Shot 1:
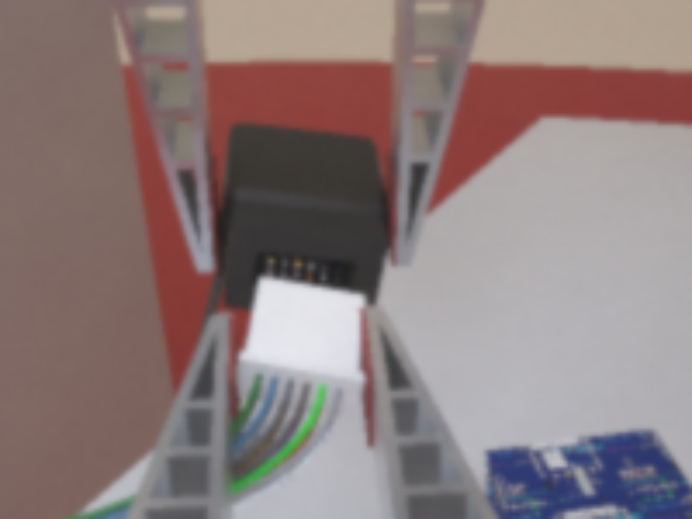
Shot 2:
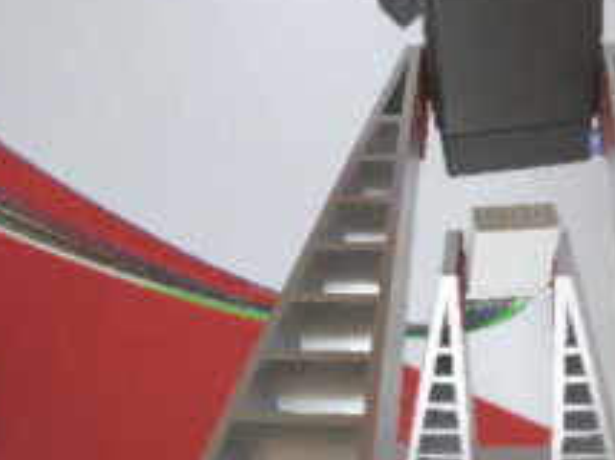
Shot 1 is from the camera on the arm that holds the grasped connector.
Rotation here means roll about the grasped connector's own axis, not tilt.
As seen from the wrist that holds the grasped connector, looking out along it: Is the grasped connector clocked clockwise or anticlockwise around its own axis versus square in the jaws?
Clockwise
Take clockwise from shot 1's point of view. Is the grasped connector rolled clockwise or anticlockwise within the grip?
Clockwise
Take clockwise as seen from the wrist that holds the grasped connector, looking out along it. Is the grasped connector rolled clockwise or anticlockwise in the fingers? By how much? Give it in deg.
Clockwise, 11 degrees
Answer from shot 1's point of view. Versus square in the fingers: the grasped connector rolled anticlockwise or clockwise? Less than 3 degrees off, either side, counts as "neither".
Clockwise
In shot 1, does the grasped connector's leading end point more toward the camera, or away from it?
Away
